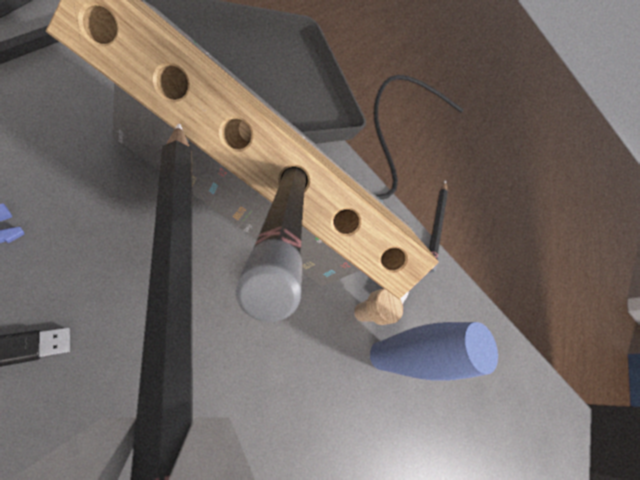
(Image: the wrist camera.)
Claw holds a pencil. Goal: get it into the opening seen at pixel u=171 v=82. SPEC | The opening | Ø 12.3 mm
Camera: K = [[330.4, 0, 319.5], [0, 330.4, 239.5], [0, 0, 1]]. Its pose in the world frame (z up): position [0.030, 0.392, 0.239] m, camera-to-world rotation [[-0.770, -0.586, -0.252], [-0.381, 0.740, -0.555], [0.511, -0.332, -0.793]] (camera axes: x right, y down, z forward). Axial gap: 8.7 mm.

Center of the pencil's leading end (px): (178, 125)
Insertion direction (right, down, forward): [-0.03, -0.36, 0.93]
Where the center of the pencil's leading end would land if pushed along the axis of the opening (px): (186, 124)
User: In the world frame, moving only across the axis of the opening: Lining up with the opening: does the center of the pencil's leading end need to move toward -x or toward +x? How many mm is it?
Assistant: 12.5 mm +x
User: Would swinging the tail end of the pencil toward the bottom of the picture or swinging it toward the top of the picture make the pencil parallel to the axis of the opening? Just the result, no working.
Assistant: Up
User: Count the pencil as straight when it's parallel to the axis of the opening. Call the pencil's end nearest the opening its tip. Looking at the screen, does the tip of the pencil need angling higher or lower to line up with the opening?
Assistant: Lower
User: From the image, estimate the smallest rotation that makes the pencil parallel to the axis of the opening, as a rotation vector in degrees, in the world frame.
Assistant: [14, 18, -22]
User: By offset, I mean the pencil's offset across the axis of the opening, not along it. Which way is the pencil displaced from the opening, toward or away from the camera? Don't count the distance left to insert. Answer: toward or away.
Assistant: toward
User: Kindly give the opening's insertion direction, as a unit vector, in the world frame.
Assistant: [0.00, -0.78, -0.63]
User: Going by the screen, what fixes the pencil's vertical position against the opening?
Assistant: Bring it higher
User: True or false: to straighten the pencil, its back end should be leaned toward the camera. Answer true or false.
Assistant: false
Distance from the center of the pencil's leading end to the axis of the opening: 15.6 mm
